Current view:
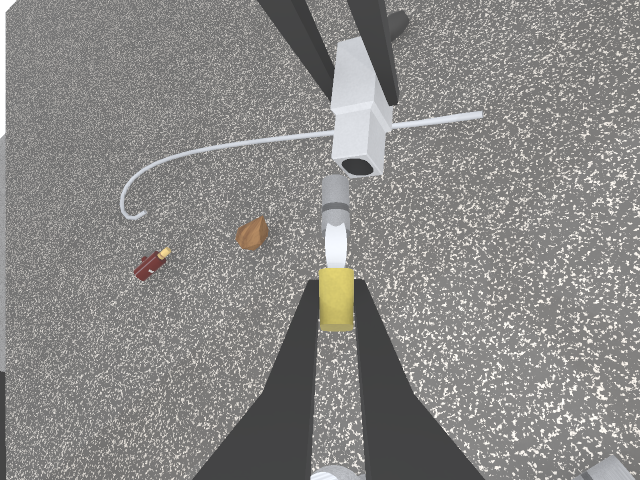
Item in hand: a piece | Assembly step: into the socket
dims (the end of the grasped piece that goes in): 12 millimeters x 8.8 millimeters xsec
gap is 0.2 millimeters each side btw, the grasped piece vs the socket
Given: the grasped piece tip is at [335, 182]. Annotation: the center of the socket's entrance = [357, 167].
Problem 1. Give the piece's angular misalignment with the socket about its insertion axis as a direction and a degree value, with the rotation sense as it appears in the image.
clockwise 24.2 deg
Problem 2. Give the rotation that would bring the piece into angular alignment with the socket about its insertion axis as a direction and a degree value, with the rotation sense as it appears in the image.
anticlockwise 24.2 deg
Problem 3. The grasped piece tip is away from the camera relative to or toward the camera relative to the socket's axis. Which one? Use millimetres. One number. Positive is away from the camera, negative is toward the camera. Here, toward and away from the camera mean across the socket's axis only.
+2.9
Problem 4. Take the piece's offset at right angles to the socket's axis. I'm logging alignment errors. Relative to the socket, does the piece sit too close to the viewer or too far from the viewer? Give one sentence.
It sits too far from the viewer.
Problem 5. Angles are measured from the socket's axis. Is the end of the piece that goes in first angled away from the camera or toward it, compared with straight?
away
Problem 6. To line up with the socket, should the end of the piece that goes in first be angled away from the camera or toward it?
toward
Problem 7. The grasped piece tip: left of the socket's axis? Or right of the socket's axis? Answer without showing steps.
Left
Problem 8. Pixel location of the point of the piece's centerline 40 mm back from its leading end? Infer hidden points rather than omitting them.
[336, 303]
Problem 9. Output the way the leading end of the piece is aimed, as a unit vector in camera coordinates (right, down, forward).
[0.00, -0.94, 0.34]
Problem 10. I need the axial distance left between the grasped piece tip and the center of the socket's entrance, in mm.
4.8 mm
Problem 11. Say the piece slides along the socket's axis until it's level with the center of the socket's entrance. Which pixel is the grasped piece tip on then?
[336, 169]
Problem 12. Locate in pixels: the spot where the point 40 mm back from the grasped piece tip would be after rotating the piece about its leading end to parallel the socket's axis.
[323, 303]
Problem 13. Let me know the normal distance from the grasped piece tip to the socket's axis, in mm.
7.4 mm
